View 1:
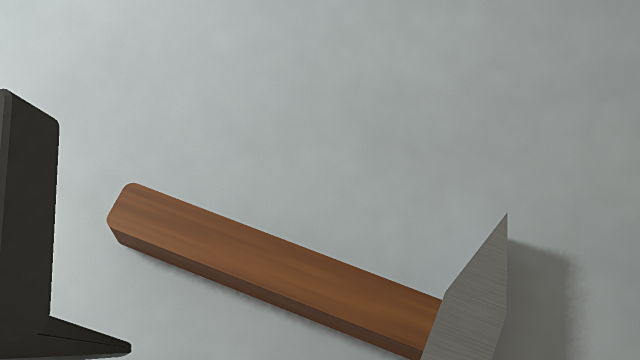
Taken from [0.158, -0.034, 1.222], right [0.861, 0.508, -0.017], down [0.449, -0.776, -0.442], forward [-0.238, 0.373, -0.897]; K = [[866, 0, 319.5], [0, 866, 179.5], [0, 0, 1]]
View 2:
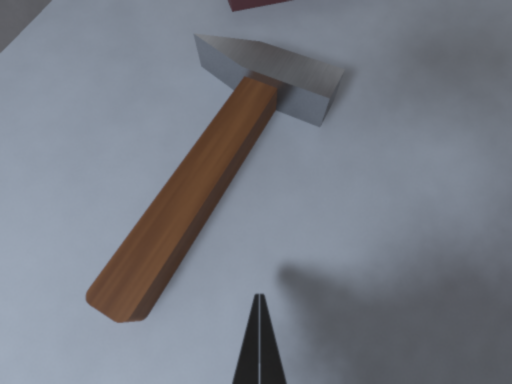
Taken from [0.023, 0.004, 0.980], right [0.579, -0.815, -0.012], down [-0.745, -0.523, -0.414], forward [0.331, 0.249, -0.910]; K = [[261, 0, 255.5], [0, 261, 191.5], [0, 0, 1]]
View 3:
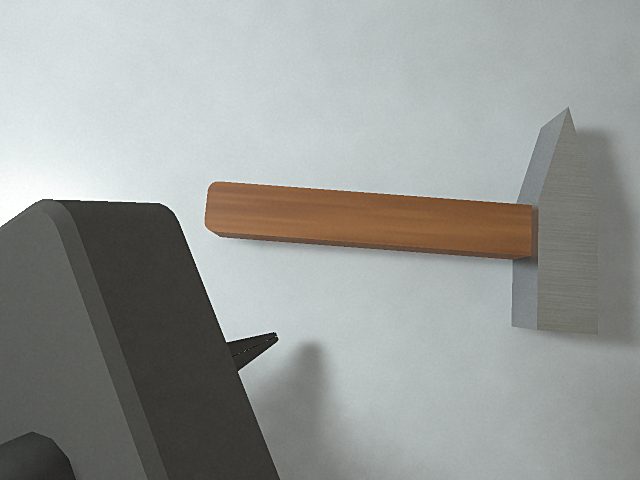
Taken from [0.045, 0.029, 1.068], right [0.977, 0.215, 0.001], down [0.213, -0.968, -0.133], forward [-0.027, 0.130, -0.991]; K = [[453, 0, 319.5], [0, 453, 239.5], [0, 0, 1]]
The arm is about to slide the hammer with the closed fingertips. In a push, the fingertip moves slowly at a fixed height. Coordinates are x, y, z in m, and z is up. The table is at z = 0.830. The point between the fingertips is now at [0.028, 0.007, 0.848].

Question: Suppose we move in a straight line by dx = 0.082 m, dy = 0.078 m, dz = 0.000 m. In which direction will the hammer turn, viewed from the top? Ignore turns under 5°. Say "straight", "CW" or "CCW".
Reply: CW

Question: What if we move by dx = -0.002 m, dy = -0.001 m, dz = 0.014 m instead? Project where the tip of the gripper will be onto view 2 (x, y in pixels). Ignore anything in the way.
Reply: [257, 302]

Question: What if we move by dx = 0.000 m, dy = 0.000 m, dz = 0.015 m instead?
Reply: [260, 295]

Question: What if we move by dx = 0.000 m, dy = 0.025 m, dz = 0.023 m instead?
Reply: [210, 257]

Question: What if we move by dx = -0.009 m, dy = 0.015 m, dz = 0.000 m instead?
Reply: [222, 294]
